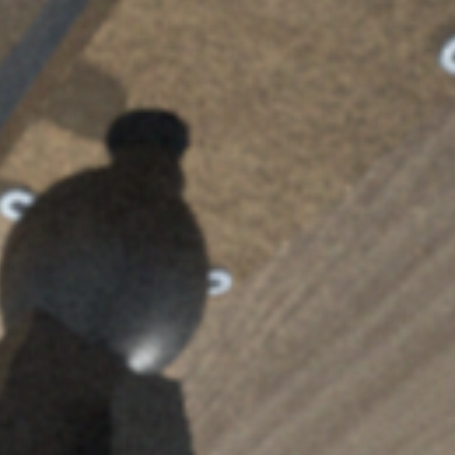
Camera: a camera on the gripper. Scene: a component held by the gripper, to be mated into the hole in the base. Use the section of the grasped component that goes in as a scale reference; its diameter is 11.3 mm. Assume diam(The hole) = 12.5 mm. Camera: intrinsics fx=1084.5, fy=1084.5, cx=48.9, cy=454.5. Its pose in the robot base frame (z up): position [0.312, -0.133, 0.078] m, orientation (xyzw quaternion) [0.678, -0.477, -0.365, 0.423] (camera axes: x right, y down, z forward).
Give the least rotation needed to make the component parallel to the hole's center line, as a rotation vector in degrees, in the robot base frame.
[18, 6, -2]
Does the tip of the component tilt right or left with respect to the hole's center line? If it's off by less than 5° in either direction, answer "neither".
right
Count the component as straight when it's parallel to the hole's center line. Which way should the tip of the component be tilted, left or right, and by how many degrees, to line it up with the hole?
Left, 18 degrees
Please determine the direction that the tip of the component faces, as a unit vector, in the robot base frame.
[-0.05, -0.27, -0.96]
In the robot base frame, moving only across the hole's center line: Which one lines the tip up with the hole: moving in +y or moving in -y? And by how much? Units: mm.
+y, 0.1 mm
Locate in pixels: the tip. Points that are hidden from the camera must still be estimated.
[148, 172]
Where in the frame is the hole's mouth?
[147, 140]
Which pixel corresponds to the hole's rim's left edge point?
[103, 143]
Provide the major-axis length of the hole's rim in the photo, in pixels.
88 px
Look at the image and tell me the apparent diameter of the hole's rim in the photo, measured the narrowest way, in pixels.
65 px
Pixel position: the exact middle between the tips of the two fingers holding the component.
[8, 418]
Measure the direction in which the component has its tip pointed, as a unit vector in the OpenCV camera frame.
[0.34, -0.82, 0.47]
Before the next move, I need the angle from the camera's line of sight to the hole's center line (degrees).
44°
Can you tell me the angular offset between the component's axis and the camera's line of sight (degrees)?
47°
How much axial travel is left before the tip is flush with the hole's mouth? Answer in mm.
6.0 mm
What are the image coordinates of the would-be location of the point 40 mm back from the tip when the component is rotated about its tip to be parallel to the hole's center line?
[157, 414]
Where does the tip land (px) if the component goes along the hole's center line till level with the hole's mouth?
[147, 141]
